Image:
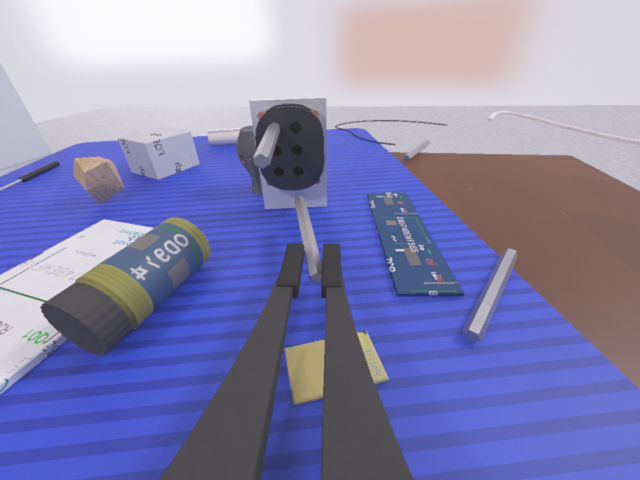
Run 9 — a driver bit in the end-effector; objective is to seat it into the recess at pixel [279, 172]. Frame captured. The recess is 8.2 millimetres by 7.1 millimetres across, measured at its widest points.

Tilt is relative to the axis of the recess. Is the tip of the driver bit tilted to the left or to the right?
The tip is tilted to the left.
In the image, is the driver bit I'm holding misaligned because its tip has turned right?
No
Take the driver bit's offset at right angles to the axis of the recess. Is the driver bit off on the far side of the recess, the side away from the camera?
Yes
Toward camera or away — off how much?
9.0 mm away from the camera.
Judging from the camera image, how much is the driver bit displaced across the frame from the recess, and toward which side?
15.9 mm toward the right
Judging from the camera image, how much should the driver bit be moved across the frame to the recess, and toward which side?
15.9 mm toward the left
